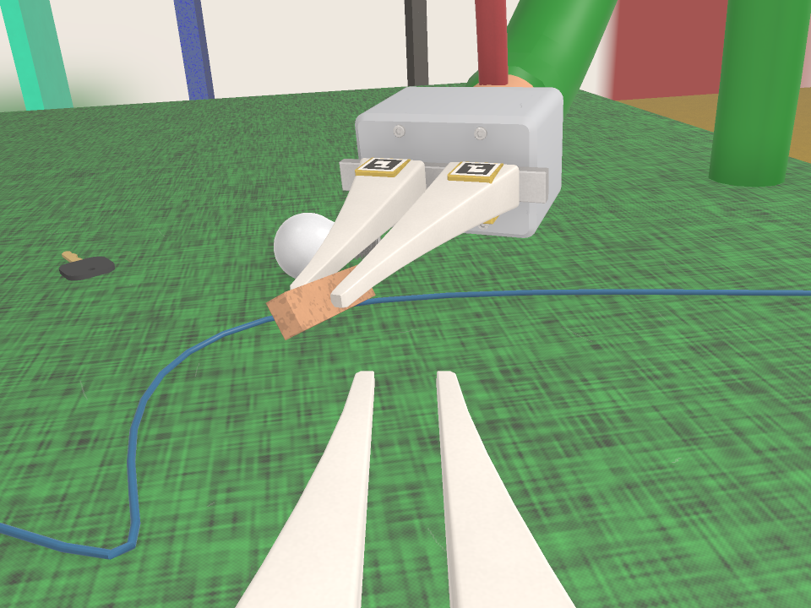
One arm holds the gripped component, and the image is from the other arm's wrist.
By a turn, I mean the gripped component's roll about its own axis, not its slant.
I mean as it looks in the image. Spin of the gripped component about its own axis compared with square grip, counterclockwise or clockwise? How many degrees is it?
31° counterclockwise
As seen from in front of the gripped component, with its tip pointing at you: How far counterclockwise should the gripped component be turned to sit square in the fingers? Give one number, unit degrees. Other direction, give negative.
-31
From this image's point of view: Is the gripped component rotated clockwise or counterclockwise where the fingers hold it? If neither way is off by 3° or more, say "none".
Counterclockwise
